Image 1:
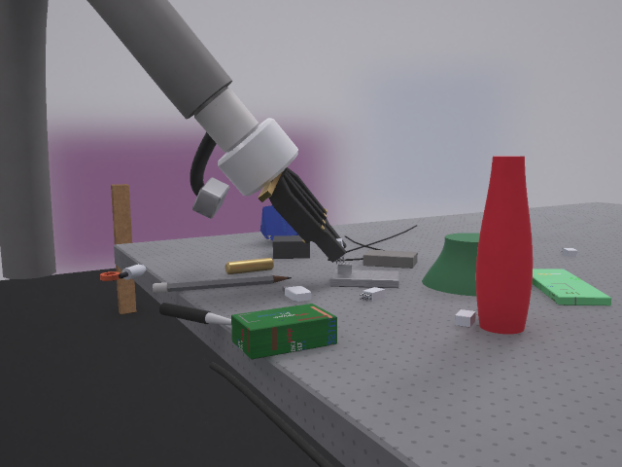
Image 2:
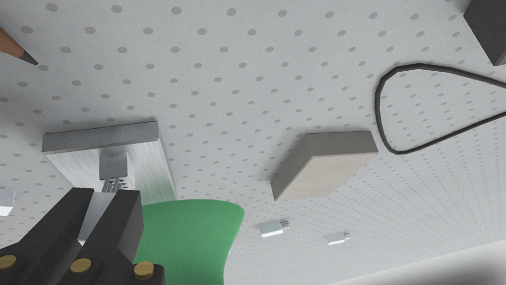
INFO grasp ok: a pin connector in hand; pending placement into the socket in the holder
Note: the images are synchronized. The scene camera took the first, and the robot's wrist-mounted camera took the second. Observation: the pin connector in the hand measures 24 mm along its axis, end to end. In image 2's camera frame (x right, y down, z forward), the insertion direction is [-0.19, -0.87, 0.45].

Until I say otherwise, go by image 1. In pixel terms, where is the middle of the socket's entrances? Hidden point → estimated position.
(344, 263)

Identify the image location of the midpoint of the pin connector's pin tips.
(340, 262)

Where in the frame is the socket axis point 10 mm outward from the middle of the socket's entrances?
(344, 253)

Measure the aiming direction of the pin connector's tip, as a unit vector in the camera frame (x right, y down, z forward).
[0.22, 0.91, 0.35]

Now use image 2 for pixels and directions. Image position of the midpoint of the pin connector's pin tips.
(115, 183)

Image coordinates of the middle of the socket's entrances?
(118, 184)

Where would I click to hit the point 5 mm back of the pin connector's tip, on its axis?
(111, 196)

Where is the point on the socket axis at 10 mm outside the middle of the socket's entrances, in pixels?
(118, 210)

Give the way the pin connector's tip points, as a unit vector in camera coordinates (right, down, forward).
[0.04, -0.79, 0.62]

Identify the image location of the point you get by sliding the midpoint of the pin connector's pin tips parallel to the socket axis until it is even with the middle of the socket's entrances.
(115, 180)

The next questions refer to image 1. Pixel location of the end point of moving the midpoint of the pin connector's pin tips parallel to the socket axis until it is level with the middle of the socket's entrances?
(340, 263)

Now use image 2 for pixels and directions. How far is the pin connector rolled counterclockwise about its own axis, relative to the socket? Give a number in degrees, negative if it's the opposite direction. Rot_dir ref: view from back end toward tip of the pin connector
2

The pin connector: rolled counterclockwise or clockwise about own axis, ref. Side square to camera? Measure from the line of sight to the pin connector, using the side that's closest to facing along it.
counterclockwise

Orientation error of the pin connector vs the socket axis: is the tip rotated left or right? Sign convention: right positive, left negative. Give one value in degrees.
15

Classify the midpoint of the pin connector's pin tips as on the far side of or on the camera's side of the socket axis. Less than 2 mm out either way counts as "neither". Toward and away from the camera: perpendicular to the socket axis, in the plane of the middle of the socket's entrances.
camera's side

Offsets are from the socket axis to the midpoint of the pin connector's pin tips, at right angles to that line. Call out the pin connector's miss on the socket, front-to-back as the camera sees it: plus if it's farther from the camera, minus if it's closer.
-4.4 mm

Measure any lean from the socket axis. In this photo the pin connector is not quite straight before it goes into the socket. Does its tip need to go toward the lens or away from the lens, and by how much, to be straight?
Toward the lens, 7°

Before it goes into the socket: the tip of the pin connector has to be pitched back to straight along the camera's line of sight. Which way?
Toward the lens
